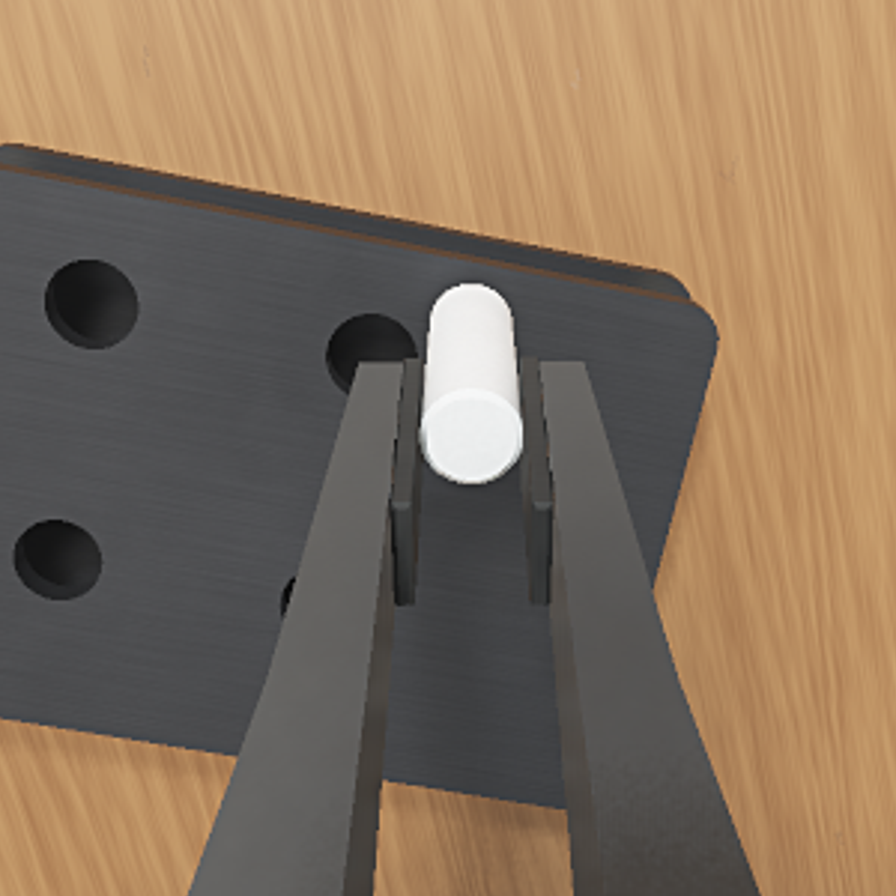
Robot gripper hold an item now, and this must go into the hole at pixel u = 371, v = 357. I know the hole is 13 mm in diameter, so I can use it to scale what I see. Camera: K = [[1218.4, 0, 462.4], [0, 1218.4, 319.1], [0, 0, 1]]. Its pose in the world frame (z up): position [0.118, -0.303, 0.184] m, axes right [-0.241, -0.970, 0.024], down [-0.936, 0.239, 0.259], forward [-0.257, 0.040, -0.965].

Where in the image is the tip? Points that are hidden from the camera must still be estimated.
(471, 321)

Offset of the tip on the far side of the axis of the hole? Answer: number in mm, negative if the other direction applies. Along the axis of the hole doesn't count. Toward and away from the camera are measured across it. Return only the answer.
-6.2

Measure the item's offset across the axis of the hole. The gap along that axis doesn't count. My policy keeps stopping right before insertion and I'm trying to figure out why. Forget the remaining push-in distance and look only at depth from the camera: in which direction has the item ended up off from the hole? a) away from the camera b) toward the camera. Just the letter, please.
b

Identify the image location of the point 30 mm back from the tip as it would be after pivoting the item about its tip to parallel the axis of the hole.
(479, 389)

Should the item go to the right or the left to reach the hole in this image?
The left

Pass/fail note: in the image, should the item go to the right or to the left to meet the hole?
To the left

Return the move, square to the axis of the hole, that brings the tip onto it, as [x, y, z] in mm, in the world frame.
[-2.2, 15.0, 0.0]

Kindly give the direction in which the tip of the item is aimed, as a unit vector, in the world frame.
[0.06, -0.04, -1.00]

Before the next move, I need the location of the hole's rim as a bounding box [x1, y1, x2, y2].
[325, 313, 417, 401]

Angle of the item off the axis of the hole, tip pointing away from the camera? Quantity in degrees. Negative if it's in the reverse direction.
-4

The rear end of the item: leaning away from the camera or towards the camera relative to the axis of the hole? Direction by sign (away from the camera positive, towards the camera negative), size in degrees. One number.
+4

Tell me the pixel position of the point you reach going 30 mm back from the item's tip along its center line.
(471, 405)

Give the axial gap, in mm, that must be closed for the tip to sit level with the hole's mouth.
1.8 mm

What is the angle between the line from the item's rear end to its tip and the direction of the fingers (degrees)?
8 deg

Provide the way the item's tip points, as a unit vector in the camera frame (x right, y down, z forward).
[0.01, -0.32, 0.95]

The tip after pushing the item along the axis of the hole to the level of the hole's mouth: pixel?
(470, 318)

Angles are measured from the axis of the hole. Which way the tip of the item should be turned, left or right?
It should be turned to the left.

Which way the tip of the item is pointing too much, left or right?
It points too much to the right.

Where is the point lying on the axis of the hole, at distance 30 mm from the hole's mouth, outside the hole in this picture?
(359, 431)

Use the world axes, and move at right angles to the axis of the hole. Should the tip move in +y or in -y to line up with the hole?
+y

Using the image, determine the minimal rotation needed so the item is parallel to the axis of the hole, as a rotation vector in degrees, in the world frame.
[3, 3, 0]
